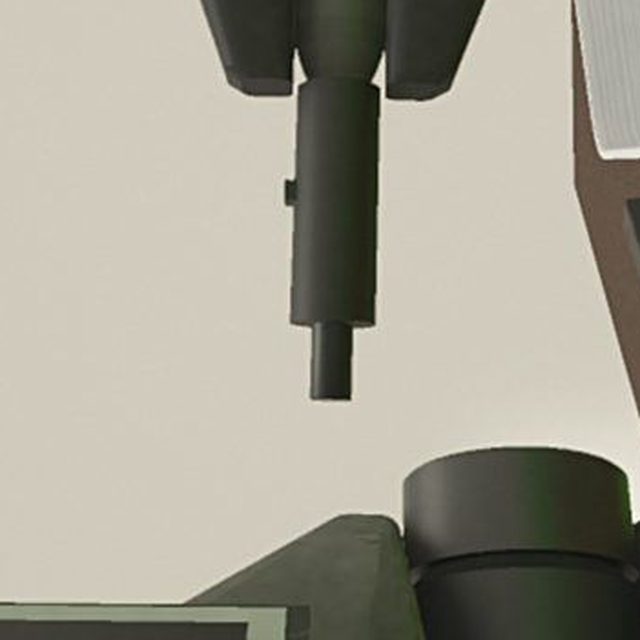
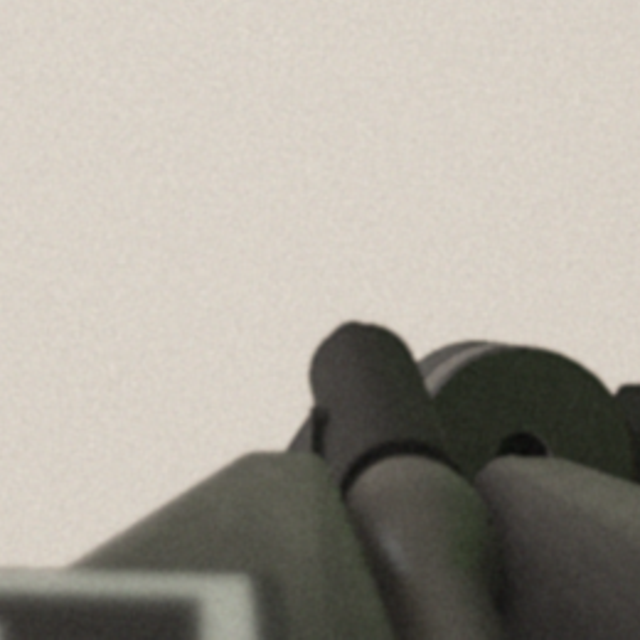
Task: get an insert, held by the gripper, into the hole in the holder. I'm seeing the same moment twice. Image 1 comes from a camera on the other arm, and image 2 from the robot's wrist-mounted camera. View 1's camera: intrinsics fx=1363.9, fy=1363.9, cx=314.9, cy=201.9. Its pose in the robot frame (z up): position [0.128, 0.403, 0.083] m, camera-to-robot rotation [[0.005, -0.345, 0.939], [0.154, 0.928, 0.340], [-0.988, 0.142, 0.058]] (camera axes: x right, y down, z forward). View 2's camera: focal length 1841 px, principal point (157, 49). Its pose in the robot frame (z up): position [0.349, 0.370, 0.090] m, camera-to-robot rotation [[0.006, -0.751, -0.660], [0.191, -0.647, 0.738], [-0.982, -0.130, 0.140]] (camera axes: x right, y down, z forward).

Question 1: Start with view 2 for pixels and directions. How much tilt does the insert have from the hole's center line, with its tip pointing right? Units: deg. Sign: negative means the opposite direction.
-1
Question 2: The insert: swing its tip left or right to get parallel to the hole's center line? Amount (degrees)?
Right, 1°
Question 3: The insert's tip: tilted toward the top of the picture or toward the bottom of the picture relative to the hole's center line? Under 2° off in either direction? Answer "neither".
Up
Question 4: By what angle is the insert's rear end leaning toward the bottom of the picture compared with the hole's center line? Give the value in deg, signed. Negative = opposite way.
18
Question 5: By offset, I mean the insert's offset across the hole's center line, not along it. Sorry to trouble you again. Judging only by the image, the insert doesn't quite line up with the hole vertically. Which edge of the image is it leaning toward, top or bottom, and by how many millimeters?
Top, 9 mm
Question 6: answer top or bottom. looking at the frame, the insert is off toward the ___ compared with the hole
top
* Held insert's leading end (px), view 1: (330, 400)
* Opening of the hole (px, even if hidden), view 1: (514, 480)
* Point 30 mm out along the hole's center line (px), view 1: (494, 165)
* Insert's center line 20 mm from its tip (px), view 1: (336, 186)
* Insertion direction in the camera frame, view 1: [-0.01, 0.87, -0.48]
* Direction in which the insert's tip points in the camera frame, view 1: [-0.03, 0.98, -0.20]
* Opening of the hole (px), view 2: (523, 458)
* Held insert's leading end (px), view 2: (353, 343)
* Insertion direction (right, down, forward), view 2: [0.01, 0.14, 0.99]
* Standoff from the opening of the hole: 10 mm
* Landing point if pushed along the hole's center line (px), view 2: (341, 341)
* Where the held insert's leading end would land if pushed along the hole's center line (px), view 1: (330, 510)
